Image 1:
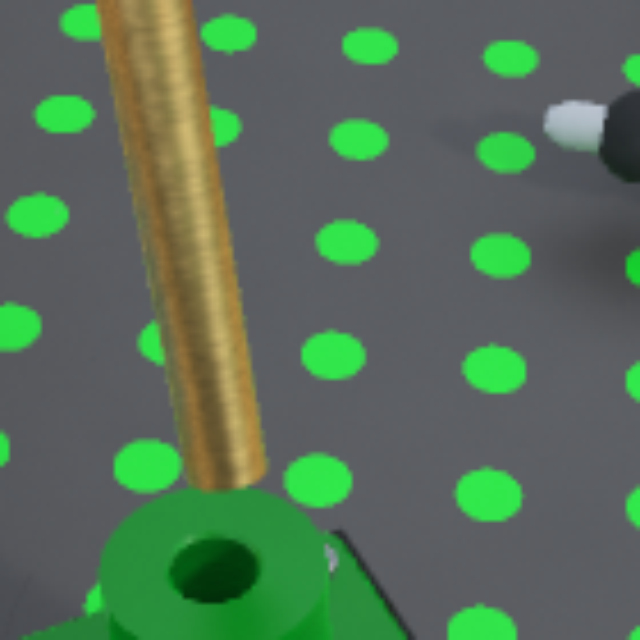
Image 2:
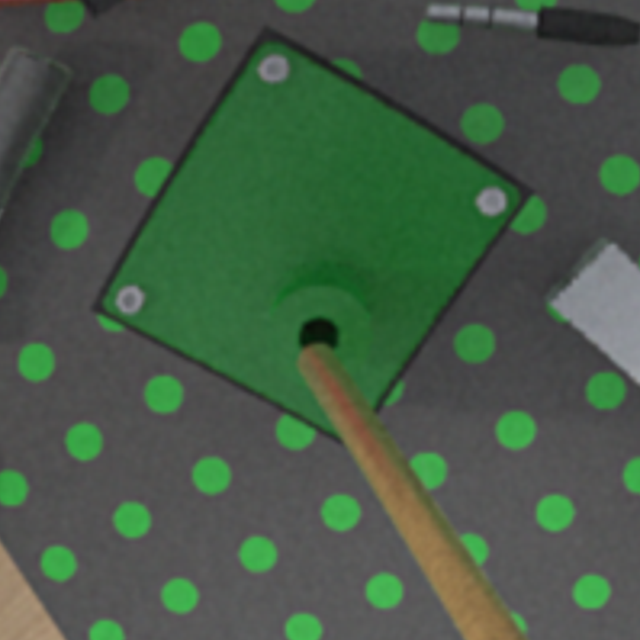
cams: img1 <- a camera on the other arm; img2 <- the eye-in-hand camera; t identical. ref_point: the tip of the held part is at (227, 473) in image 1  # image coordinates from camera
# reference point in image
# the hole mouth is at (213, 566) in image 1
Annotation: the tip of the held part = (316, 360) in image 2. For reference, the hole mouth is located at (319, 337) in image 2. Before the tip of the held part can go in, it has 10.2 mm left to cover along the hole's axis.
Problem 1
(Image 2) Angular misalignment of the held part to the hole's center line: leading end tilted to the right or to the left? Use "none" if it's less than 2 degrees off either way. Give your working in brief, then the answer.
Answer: Leading end at (316, 360)
50 mm back along its center line: (400, 490)
If it were straight, that would be at (313, 428)
The difference has a component of 82.8 px to the right
At about 6.3 px/mm, that's 82.8 / 6.3 = 13.1 mm
Its tail end leans asin(13.1 / 50) = 15° that way, so its leading end points to the left
Answer: left
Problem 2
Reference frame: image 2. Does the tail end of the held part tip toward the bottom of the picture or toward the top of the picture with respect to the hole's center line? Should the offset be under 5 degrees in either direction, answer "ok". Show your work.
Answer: Leading end at (316, 360)
50 mm back along its center line: (400, 490)
If it were straight, that would be at (313, 428)
The difference has a component of 75.4 px toward the bottom of the picture
At about 5.9 px/mm, that's 75.4 / 5.9 = 12.8 mm
Its tail end leans asin(12.8 / 50) = 15° that way, so its leading end points toward the top of the picture
Answer: down
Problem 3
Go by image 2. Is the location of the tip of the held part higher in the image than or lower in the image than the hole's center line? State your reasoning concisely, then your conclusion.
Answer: Leading end at (316, 360), hole at (319, 337)
Gap along the axis ≈ 10.2 mm
Pushed straight in, it lands at (316, 350)
Its miss has a component of 12.8 px toward the bottom of the picture
Scale that way ≈ 4.65 px/mm
Offset = 12.8 / 4.65 = 2.8 mm
Answer: lower
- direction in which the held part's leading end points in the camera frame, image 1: [0.11, 0.83, 0.54]
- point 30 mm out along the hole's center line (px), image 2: (318, 368)
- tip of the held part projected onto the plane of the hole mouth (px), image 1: (234, 550)
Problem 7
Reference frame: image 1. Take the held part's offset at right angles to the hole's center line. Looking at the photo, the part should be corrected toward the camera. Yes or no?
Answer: Yes
